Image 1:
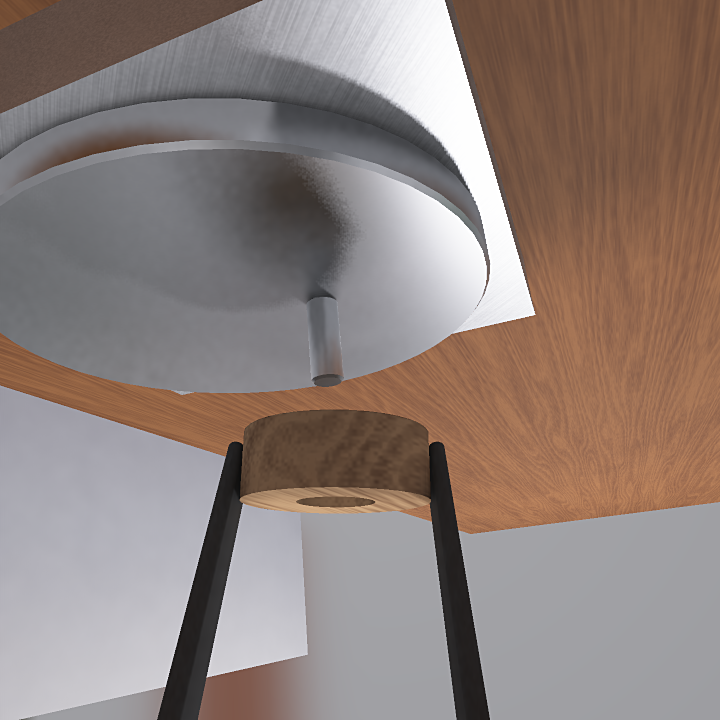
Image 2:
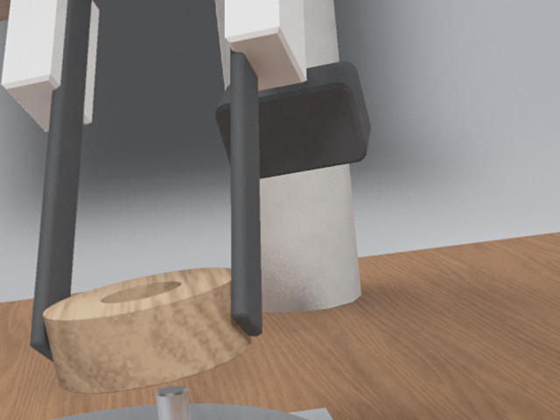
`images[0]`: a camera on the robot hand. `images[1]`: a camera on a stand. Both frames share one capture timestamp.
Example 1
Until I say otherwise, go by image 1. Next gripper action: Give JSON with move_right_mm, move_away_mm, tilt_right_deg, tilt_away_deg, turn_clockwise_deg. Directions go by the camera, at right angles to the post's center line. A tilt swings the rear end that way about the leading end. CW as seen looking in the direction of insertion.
{"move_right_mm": -1.2, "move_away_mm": -10.5, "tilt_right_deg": 5, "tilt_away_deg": -1, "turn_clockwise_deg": 0}
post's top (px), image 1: (327, 382)
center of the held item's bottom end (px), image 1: (336, 434)
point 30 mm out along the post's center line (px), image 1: (337, 511)
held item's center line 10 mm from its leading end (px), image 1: (336, 474)
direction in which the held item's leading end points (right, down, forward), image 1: [0.00, -0.94, 0.35]
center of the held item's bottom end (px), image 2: (155, 361)
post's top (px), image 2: (171, 389)
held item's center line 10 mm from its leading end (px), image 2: (146, 319)
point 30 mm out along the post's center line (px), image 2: (157, 267)
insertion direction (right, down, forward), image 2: [0.10, 0.99, 0.12]
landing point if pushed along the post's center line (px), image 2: (160, 402)
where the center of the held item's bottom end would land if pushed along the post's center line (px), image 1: (333, 395)
